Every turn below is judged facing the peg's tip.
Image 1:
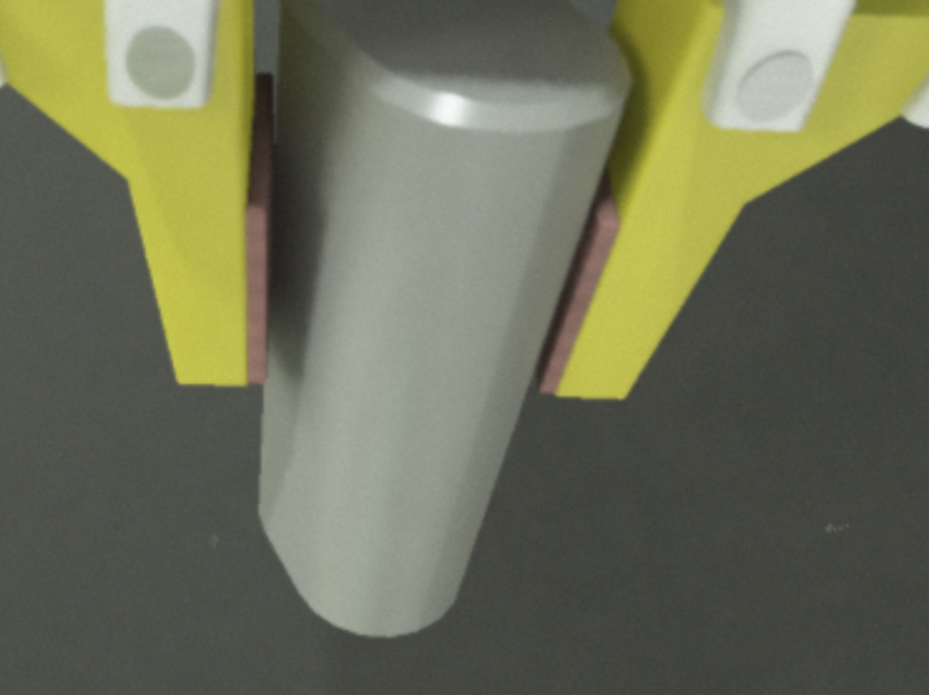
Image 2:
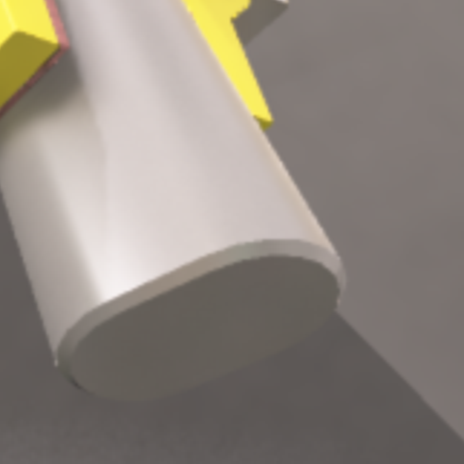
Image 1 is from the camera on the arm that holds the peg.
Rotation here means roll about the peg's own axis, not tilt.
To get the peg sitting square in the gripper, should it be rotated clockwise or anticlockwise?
Anticlockwise
